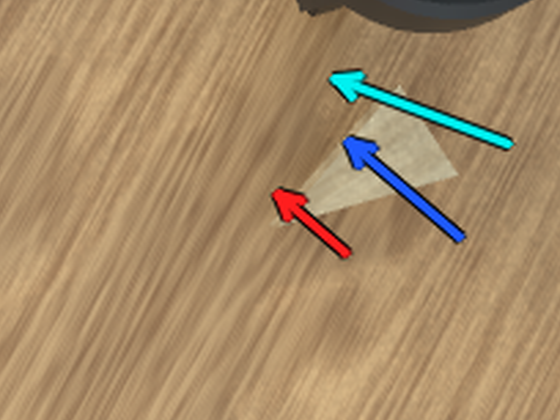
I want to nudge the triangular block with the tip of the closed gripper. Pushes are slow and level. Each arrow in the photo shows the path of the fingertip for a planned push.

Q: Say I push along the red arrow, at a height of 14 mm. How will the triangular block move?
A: It slides, and turns clockwise by about 30° (seen from above).
